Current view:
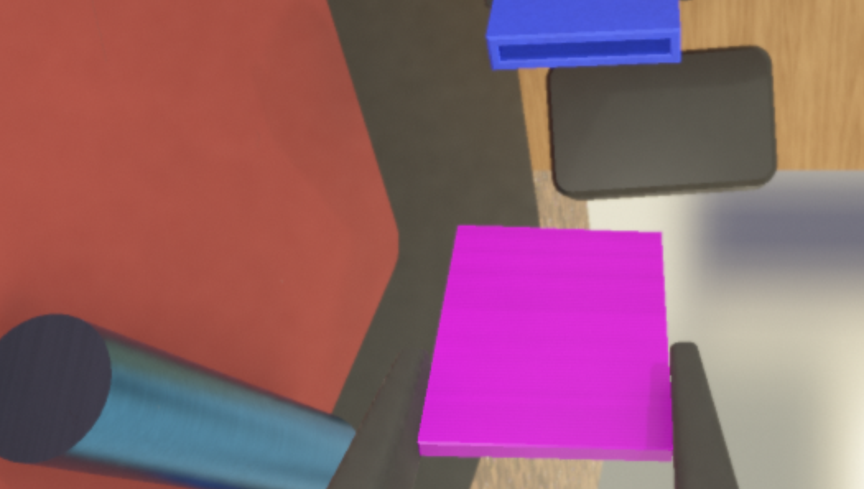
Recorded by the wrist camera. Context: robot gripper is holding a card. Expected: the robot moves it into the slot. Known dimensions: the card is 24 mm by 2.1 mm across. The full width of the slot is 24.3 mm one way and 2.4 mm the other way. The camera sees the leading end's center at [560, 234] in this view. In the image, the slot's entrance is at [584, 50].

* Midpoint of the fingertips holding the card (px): [550, 368]
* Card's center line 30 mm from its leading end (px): [547, 436]
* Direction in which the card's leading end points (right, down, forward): [0.00, -0.68, 0.73]
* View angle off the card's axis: 40°
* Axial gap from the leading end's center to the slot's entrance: 35.2 mm
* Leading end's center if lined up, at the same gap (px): [573, 215]
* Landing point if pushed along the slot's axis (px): [573, 69]
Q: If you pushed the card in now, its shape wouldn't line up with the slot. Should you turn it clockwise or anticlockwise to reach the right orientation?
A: Turn it anticlockwise.
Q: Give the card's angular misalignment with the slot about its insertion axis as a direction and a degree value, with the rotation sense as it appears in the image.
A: clockwise 5 deg
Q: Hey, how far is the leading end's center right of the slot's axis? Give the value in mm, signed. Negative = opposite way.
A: -1.4
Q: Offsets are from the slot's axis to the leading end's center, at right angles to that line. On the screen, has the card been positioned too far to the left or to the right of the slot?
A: It has been positioned too far to the left.
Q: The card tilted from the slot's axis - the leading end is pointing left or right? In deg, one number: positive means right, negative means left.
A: 0
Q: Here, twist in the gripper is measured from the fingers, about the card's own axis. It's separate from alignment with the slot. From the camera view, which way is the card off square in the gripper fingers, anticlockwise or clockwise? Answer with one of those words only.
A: clockwise
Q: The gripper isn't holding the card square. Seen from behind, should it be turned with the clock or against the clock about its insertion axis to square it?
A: It should be turned against the clock.
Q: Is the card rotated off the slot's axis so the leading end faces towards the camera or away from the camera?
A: Away
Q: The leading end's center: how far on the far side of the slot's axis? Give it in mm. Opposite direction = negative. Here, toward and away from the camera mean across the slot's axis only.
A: 3.2
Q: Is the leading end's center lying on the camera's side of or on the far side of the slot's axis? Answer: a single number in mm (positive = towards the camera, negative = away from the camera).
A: -3.2
